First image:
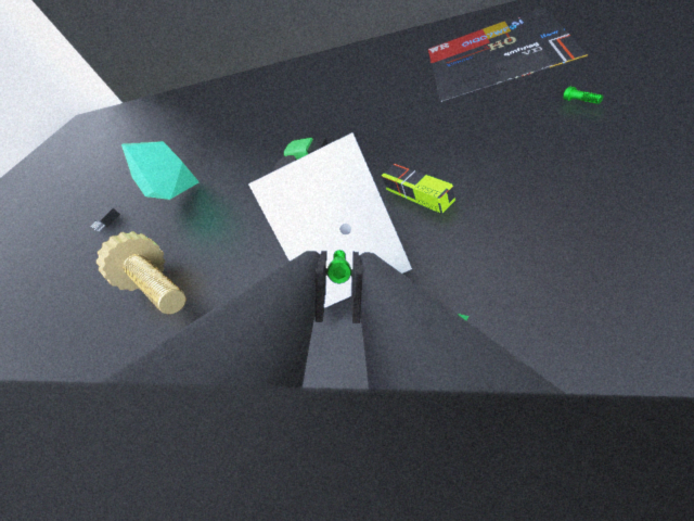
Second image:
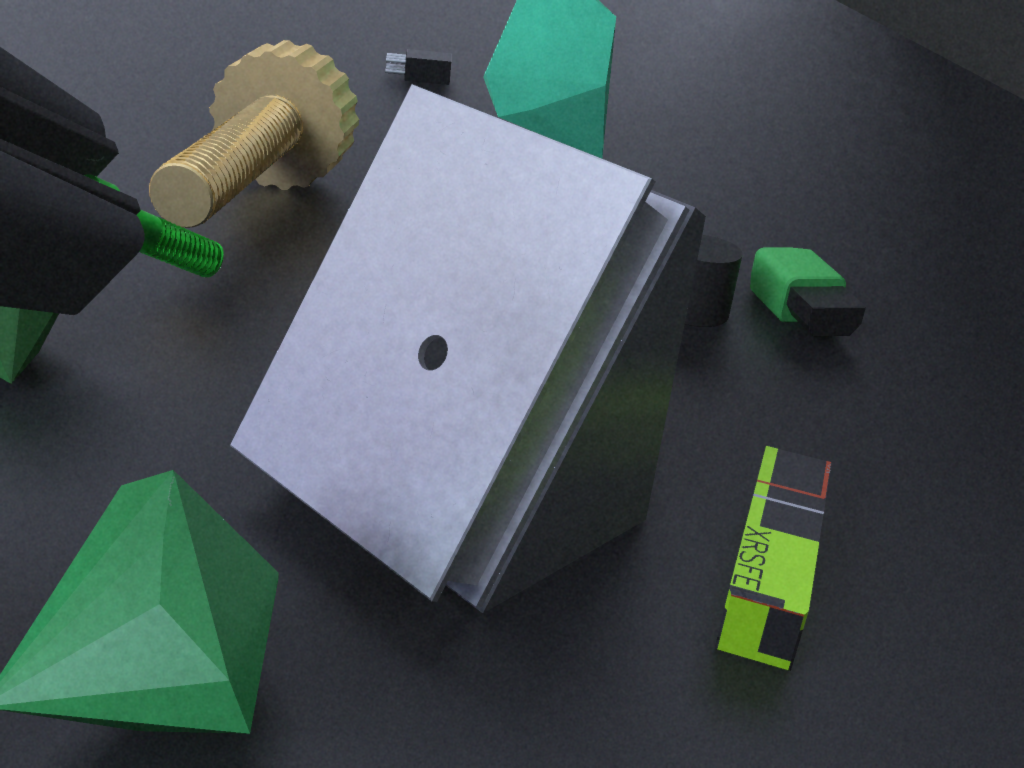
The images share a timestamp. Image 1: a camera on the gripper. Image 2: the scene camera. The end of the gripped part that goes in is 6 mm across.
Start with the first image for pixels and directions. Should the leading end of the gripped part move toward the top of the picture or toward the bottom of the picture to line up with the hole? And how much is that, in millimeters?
Up, 1.6 mm
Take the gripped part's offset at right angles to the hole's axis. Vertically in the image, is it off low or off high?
Low
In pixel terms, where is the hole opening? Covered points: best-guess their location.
(345, 229)
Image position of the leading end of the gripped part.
(339, 255)
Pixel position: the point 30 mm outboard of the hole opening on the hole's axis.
(346, 240)
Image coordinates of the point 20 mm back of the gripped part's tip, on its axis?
(339, 268)
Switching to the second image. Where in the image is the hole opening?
(432, 352)
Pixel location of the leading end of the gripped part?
(211, 260)
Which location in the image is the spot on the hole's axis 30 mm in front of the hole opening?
(328, 309)
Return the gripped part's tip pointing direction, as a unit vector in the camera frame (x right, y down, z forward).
[0.54, 0.22, 0.81]
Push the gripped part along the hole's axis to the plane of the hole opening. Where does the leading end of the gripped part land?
(420, 346)
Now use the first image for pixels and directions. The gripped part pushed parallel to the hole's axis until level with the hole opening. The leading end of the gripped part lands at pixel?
(340, 231)
